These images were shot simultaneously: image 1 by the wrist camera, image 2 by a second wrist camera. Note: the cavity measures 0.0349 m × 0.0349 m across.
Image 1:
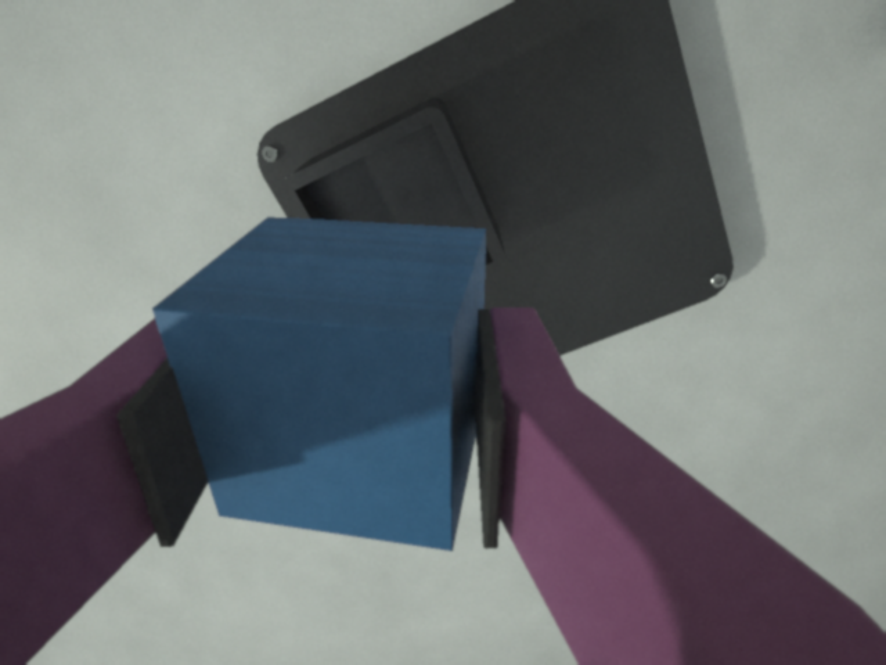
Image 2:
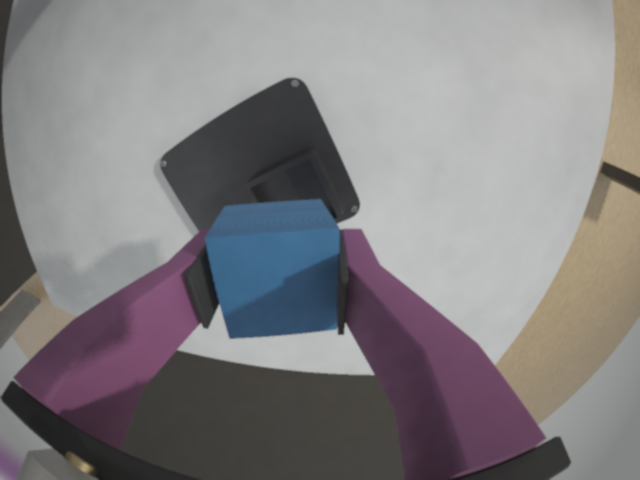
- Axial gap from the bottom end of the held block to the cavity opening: 48.2 mm
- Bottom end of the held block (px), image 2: [275, 246]
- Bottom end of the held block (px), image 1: [381, 319]
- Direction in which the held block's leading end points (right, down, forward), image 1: [0.18, -0.52, 0.84]
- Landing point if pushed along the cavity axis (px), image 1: [404, 231]

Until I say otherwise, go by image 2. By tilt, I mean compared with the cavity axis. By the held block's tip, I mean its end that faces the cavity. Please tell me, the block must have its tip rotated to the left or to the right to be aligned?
To the right.

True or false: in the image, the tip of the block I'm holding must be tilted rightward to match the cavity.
True
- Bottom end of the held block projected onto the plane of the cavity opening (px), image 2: [290, 200]

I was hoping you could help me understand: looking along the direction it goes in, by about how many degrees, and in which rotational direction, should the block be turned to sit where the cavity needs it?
25° counterclockwise

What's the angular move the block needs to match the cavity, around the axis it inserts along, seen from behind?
25 degrees counterclockwise

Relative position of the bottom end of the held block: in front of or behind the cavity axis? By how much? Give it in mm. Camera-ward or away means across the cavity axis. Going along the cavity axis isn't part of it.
0.4 mm in front
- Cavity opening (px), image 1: [396, 227]
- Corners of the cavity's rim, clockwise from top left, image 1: [294, 190], [431, 123], [493, 262], [366, 316]
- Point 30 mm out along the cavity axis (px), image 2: [287, 227]
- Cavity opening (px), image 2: [294, 202]
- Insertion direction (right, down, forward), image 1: [0.02, -0.45, 0.89]

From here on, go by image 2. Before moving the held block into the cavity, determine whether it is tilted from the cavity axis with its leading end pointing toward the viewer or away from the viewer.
Away

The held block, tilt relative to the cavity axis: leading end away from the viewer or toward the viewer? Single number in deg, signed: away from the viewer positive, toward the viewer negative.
8
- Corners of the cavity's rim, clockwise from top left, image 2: [249, 188], [309, 159], [337, 217], [280, 241]

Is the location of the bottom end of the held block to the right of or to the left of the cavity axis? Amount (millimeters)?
2.2 mm left

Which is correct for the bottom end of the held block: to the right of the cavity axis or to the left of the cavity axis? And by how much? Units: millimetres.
2.2 mm left
